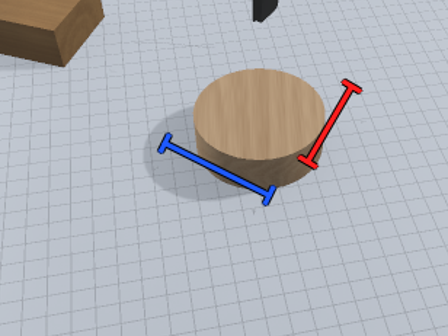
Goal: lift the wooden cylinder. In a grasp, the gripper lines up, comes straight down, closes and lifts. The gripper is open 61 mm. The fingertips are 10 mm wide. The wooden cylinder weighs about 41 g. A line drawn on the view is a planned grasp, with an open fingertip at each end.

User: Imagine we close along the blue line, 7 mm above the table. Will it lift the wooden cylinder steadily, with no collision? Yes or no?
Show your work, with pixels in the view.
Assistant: Open fingertips: [164, 143] and [269, 195]
Way in: clear.
The fingers overlap it by 14 mm from their tips.
They only catch its edge, so the first finger pushes it aside.
Answer: No
